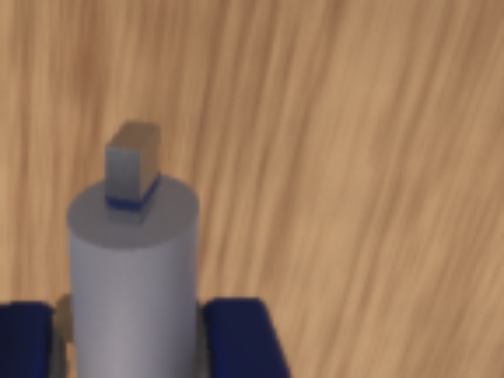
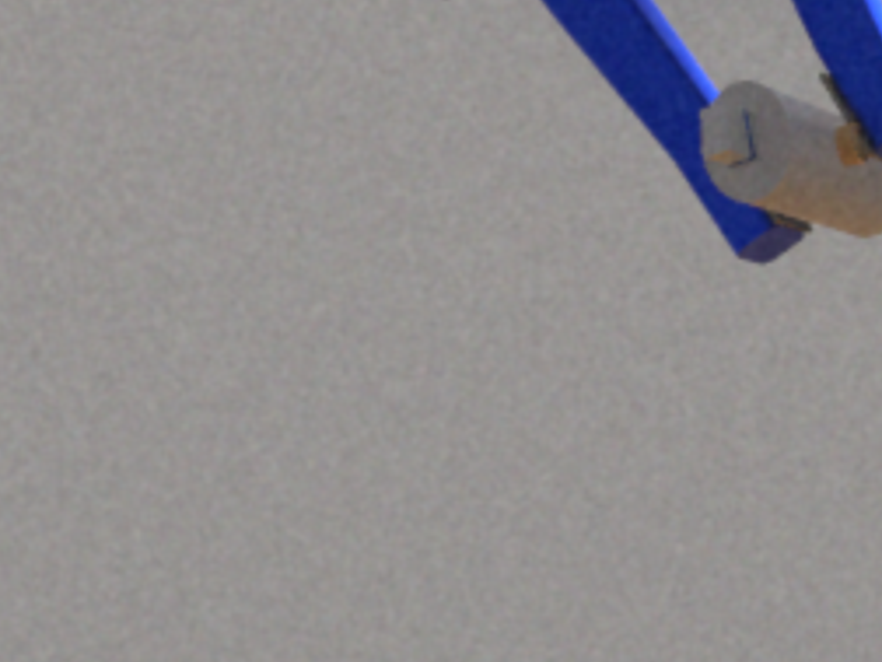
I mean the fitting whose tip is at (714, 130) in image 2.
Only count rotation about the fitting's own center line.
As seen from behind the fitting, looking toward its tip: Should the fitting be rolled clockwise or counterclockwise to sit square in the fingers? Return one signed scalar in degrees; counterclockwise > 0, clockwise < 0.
-19
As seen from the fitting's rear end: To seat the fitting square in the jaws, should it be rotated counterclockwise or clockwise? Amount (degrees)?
Clockwise, 19°
